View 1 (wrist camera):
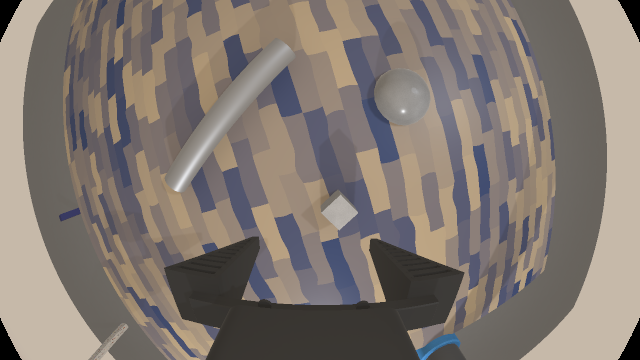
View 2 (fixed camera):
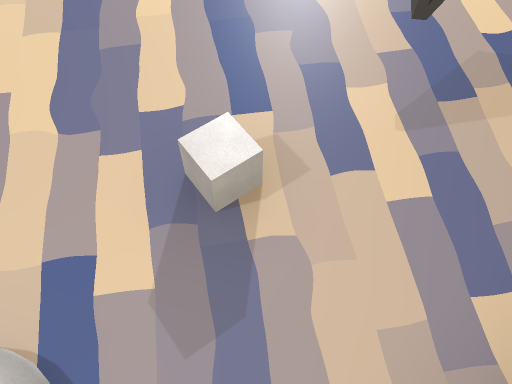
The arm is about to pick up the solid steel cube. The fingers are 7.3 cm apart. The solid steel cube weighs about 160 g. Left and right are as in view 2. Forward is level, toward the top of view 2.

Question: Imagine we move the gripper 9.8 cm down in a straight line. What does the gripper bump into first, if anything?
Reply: The solid steel cube
